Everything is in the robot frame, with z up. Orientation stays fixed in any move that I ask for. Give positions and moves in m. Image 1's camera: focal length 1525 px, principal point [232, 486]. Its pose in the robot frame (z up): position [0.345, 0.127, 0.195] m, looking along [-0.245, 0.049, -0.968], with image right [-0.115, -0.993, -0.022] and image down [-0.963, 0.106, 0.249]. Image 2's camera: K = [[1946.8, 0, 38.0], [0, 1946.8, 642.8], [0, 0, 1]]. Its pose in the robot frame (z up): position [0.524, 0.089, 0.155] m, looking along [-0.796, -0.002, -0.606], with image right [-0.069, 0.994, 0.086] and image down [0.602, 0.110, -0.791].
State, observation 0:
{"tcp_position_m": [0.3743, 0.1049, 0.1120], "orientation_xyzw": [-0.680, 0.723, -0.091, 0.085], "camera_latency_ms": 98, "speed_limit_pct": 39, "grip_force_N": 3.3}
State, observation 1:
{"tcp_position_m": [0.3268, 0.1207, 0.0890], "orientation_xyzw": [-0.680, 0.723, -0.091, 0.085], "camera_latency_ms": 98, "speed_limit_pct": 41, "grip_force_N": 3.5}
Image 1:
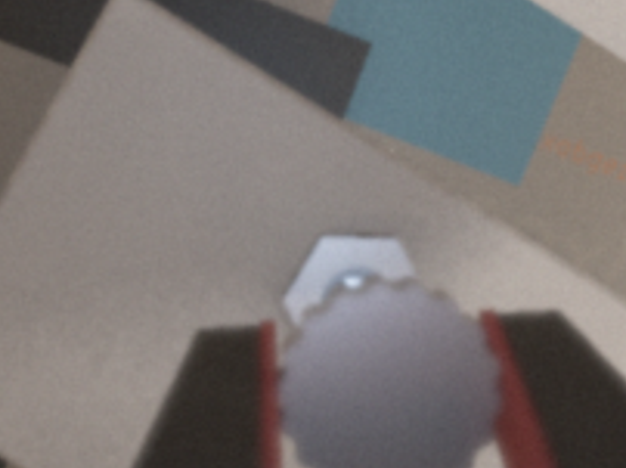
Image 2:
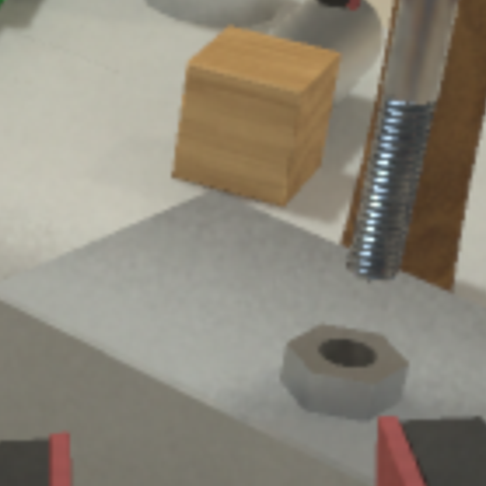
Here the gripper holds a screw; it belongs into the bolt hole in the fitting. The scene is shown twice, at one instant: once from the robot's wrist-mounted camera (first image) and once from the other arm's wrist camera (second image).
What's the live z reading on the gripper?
0.0890 m
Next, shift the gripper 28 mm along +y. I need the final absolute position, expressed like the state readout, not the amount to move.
[0.3268, 0.1487, 0.0890]
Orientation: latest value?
[-0.680, 0.723, -0.091, 0.085]
